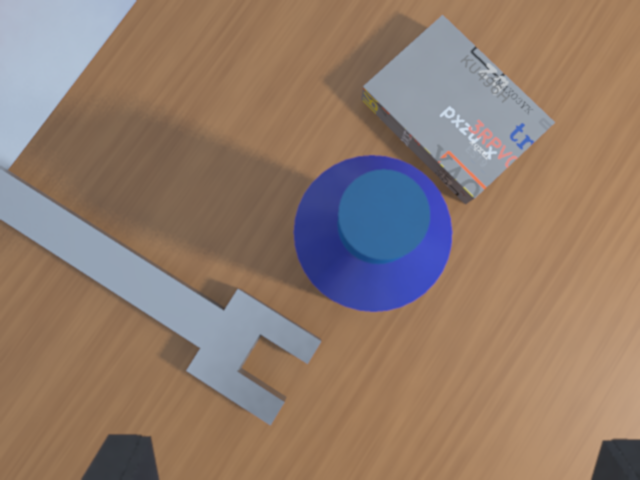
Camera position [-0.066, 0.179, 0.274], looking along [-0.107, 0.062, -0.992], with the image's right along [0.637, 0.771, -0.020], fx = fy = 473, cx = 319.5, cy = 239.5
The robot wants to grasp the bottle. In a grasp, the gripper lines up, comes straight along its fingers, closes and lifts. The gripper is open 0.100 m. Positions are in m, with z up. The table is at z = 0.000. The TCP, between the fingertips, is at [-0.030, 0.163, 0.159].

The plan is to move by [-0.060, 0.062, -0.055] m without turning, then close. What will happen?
It's held firmly, and lifts cleanly.

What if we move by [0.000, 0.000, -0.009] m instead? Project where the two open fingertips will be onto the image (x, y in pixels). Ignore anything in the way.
[170, 450] and [572, 454]

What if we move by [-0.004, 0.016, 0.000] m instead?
[199, 404] and [629, 408]
